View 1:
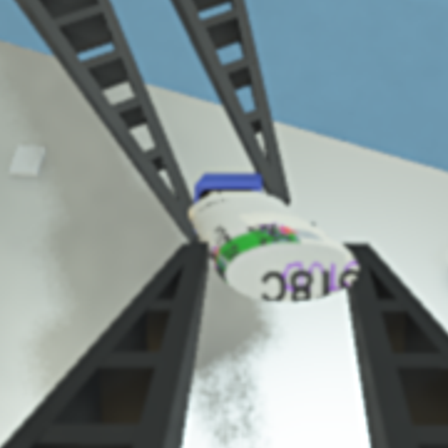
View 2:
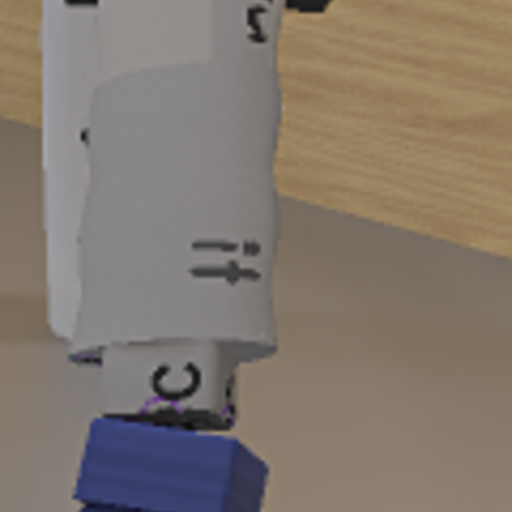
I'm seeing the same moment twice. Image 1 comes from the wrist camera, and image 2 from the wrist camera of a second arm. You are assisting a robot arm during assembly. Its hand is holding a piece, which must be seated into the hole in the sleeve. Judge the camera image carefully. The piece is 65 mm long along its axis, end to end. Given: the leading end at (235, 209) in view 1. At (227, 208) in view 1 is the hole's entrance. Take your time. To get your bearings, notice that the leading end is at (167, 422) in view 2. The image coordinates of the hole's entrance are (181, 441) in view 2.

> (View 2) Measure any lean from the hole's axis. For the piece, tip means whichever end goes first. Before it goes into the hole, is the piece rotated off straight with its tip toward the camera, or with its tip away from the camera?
It's rotated with its tip toward the camera.
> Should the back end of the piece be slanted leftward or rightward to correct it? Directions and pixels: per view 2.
It should be slanted rightward.
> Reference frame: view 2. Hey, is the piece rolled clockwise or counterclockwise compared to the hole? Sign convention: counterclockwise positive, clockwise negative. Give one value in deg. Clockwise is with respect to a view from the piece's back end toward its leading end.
-1
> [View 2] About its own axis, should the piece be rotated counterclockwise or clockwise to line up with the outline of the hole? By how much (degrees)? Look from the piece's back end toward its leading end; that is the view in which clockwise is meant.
Counterclockwise, 1 degree
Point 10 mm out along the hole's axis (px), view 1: (224, 215)
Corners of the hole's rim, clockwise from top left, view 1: (199, 188), (255, 189), (255, 227), (199, 227)
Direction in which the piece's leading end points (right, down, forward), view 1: [-0.17, 0.02, 0.99]
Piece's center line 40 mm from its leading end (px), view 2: (185, 54)
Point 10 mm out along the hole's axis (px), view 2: (203, 341)
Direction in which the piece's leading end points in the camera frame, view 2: [-0.05, 0.93, -0.37]
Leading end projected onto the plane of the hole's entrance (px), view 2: (164, 438)
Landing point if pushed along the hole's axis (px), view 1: (235, 208)
